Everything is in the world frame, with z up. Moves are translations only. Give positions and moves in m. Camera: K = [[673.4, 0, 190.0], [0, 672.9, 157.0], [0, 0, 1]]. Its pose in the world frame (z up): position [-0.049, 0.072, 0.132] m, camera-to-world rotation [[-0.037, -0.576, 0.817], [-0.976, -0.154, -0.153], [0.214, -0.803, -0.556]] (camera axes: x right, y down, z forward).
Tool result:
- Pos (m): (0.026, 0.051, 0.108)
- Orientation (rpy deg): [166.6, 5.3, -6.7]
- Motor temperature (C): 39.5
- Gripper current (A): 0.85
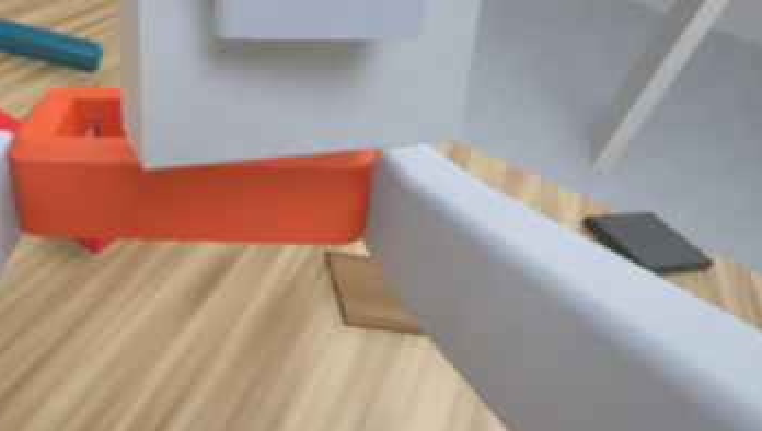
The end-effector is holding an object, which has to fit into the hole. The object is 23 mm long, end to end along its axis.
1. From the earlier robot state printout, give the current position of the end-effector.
(0.026, 0.051, 0.108)

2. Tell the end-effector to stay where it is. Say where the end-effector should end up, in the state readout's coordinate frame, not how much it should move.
(0.026, 0.051, 0.108)
